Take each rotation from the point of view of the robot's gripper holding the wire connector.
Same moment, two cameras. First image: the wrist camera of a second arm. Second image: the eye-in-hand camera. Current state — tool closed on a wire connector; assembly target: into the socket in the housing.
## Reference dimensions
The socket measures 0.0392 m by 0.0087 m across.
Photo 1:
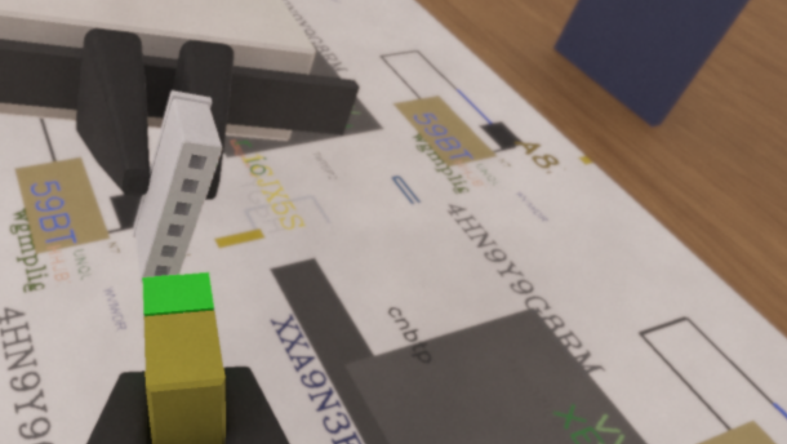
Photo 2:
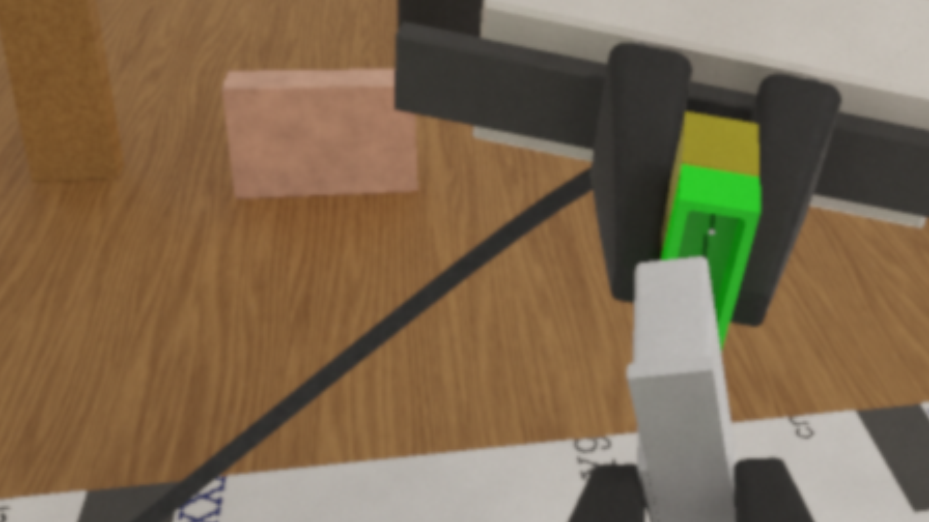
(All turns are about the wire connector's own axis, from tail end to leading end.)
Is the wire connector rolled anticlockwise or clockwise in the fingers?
Anticlockwise
